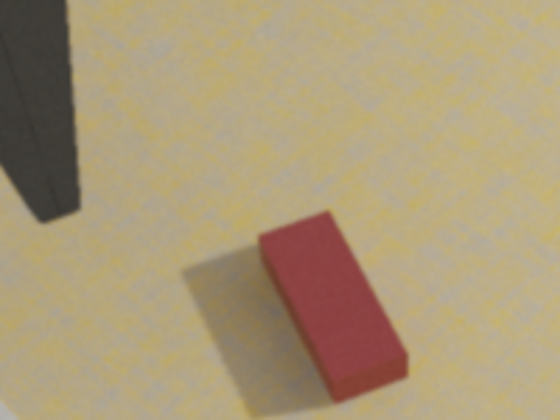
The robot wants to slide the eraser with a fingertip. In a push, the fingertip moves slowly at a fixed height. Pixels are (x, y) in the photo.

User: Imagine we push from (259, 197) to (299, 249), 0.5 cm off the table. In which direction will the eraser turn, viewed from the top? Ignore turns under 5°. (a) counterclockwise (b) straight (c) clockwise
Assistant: b
